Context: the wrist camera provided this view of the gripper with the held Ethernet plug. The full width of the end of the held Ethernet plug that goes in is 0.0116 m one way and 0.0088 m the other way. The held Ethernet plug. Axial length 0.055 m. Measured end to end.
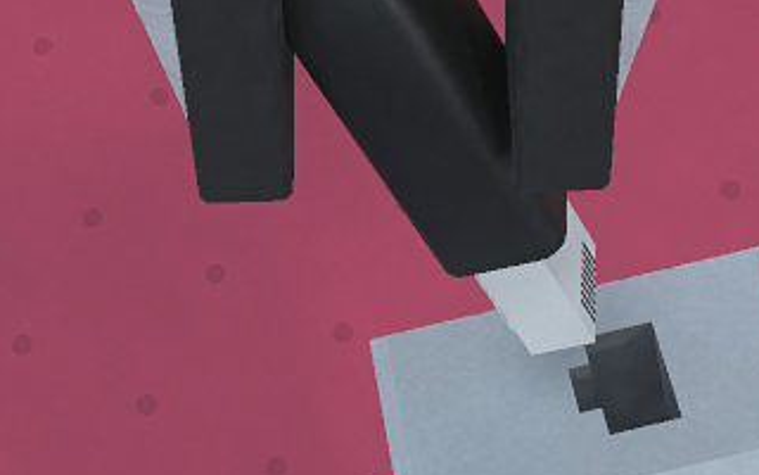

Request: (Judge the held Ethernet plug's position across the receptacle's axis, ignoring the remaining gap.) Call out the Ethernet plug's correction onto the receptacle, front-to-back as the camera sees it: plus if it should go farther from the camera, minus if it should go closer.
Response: -7 mm

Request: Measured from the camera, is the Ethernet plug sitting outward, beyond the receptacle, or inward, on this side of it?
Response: Outward

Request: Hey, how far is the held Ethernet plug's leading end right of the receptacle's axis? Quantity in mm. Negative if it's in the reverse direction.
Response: -5

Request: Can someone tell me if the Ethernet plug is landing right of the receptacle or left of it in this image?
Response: It's landing left of it.

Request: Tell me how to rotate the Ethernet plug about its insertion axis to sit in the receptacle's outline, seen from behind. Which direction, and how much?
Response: Counterclockwise, 14 degrees

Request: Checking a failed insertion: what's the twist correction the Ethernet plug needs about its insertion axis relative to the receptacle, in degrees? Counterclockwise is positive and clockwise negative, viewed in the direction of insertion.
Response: 14°

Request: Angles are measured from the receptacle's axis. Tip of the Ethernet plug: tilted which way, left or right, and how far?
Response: 14° to the right

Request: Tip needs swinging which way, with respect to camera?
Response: Toward the camera.

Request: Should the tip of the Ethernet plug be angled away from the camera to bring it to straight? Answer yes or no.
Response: no

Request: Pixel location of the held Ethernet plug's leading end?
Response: [564, 300]

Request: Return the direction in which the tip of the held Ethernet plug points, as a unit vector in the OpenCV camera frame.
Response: [0.42, 0.68, 0.60]

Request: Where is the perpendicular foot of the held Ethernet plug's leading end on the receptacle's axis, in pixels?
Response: [626, 349]

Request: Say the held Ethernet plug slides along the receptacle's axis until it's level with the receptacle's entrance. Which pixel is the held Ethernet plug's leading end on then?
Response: [570, 327]
